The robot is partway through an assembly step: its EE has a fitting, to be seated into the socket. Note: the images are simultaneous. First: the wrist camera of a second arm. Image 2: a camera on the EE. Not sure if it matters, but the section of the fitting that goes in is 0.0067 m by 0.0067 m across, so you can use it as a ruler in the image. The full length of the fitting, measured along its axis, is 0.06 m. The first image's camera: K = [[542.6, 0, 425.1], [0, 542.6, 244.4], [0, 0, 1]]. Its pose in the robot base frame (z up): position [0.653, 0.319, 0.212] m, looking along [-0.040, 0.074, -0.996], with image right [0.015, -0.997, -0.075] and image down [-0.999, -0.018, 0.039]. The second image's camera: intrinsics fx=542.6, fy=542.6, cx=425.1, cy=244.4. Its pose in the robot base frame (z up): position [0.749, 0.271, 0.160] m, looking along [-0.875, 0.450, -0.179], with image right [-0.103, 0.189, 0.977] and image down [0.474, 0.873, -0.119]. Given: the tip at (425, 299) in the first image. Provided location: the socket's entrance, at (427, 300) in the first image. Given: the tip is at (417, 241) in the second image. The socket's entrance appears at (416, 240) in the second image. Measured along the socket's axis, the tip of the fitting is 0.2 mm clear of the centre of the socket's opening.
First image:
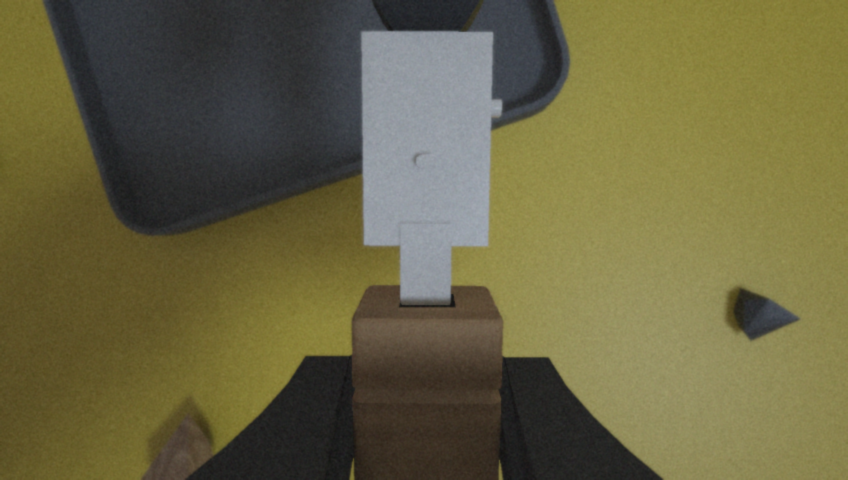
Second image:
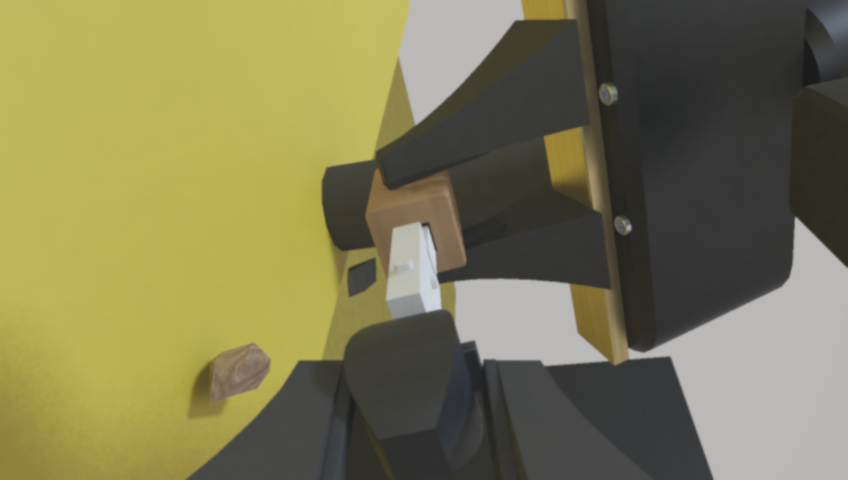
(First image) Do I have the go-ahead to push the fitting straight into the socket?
Yes. It's lined up and straight, so push it straight in.

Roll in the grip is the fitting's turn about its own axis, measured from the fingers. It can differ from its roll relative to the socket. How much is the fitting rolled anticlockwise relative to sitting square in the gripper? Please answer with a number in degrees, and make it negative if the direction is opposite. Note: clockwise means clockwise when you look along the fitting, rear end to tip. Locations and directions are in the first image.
15
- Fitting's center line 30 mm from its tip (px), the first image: (427, 76)
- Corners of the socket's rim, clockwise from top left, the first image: (401, 293), (453, 293), (456, 307), (398, 307)
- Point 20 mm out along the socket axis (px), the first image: (428, 155)
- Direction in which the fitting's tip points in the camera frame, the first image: [-0.01, 0.99, 0.16]
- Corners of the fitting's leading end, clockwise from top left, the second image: (398, 232), (427, 225), (435, 251), (406, 257)
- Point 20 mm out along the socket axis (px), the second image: (416, 287)
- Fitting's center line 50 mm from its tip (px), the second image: (416, 399)
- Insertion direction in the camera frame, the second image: [-0.01, -0.46, 0.89]
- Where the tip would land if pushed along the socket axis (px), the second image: (417, 241)
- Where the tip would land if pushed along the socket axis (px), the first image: (425, 300)
